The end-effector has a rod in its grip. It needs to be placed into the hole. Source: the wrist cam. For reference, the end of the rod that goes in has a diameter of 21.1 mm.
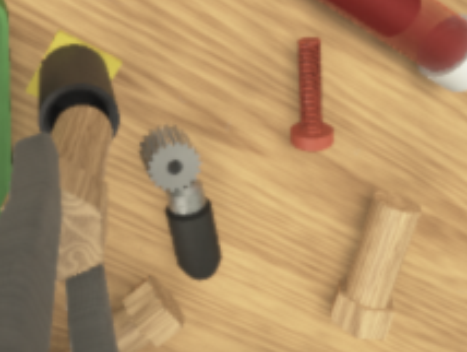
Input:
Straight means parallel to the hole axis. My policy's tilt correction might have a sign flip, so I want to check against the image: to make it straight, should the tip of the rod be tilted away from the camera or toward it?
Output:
The tip should be tilted toward the camera.

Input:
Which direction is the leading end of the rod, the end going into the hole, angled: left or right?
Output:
right

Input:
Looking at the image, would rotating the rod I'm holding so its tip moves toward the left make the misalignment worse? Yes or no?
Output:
No

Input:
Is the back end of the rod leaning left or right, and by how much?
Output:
Left, 10°
